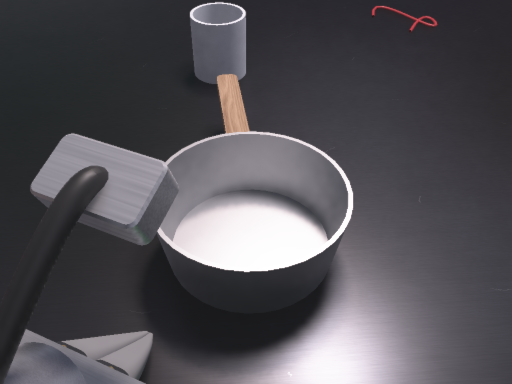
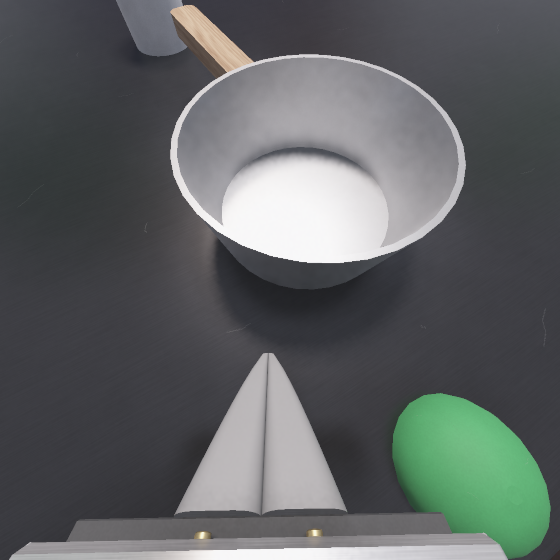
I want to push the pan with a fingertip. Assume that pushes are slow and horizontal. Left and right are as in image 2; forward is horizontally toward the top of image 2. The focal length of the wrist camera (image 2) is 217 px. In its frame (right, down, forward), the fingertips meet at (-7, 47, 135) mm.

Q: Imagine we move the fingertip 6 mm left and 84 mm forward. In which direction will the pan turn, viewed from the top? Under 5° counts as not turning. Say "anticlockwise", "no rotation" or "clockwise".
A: clockwise

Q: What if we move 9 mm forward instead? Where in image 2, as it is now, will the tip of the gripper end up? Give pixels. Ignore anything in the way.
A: (268, 341)

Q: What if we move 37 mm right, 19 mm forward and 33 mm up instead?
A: (338, 314)
